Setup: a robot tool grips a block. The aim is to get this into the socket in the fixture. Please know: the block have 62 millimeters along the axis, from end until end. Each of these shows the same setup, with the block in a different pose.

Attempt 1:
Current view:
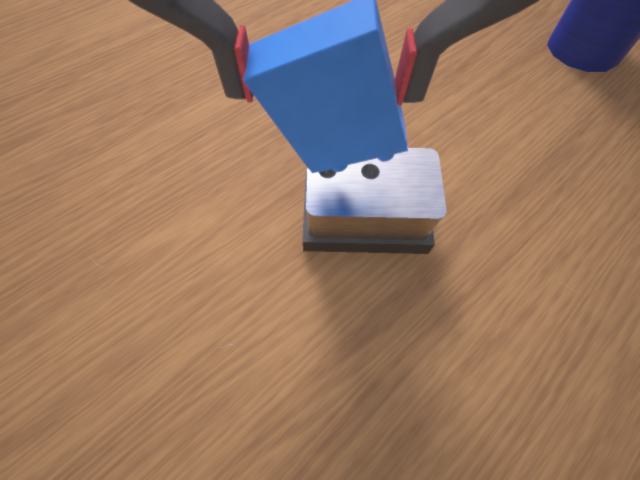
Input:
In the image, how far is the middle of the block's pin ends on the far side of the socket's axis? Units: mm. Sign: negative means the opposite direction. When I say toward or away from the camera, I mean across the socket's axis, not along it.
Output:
-2.2

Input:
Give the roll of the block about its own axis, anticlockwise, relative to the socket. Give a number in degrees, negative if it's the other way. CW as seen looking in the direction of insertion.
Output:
1

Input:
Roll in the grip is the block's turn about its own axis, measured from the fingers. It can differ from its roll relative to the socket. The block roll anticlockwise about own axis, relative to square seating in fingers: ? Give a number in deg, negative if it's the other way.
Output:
1
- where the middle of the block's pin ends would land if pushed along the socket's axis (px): (359, 176)

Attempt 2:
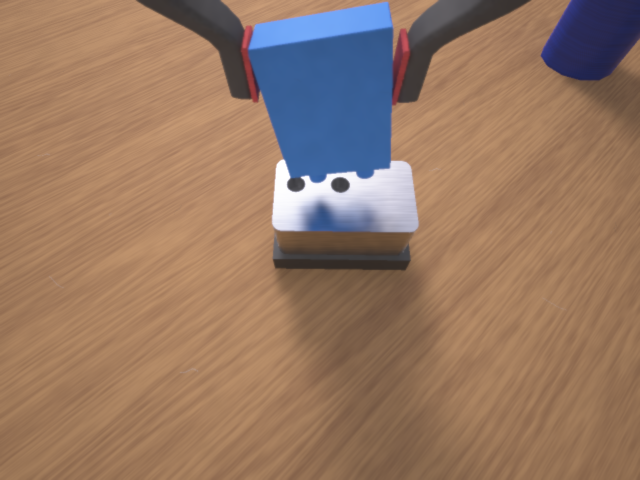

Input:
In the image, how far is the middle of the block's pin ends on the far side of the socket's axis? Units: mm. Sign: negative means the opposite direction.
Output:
-1.1

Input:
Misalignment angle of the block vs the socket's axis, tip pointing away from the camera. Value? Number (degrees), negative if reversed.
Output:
-8

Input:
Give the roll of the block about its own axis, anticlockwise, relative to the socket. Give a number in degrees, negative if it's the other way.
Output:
-1

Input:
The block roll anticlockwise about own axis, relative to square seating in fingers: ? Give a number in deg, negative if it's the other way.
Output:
-1
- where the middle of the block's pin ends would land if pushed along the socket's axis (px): (340, 187)

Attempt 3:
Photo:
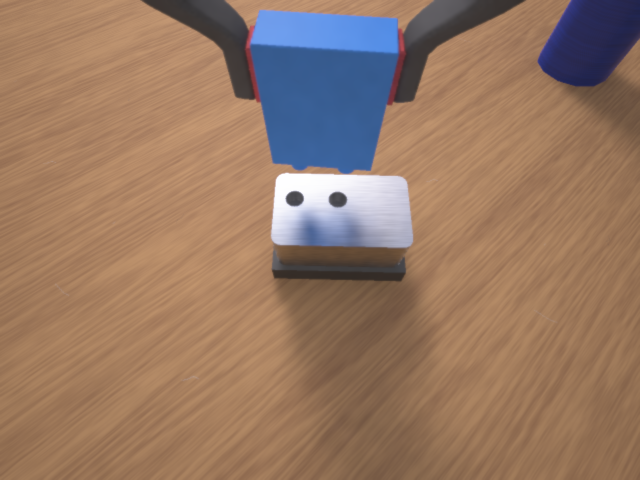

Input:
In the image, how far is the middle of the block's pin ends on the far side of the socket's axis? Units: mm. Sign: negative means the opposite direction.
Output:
8.6

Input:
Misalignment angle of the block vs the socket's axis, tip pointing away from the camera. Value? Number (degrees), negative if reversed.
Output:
0

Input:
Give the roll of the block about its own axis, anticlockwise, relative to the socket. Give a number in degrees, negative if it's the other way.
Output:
-4

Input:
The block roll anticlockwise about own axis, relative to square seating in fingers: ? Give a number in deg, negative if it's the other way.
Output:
-4
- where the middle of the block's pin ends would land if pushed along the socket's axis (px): (322, 184)
